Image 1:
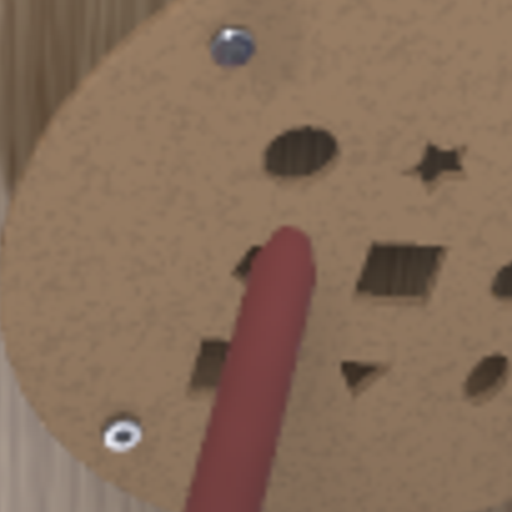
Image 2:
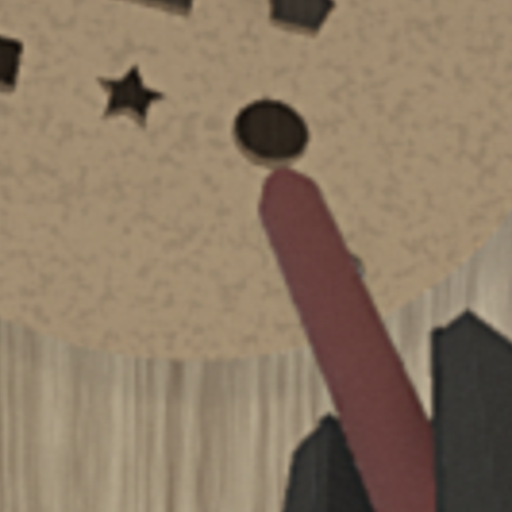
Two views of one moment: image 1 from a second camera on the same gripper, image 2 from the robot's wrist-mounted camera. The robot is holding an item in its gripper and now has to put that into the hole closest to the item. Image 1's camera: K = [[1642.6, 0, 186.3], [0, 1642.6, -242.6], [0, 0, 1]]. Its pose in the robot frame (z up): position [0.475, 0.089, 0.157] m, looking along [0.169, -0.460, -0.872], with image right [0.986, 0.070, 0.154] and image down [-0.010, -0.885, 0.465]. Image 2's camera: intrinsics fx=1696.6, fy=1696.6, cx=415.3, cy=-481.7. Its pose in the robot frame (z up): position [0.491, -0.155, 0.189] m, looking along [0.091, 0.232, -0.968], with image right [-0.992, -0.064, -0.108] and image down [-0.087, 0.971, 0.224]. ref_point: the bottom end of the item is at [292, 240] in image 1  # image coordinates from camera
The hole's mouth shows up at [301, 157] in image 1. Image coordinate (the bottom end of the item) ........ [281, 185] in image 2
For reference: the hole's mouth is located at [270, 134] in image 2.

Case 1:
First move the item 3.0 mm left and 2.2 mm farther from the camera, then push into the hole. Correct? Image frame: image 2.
No. Swing the item's back end 21 degrees left and 12 degrees farther from the camera, pivoting on its tip. Then make that move, and guide it straight in.
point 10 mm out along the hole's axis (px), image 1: [320, 219]
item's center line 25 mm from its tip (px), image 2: [338, 314]
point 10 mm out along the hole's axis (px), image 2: [253, 185]
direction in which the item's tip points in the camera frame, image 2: [-0.29, -0.13, 0.95]
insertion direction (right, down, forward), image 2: [0.11, -0.22, 0.97]
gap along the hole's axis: 11.3 mm
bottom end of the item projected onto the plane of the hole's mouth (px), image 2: [299, 126]
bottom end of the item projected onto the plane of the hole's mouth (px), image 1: [271, 169]
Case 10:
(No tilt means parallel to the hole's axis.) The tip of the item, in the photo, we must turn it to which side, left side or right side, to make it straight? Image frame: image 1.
left
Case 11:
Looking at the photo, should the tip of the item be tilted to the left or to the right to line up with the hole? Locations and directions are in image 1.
To the left.
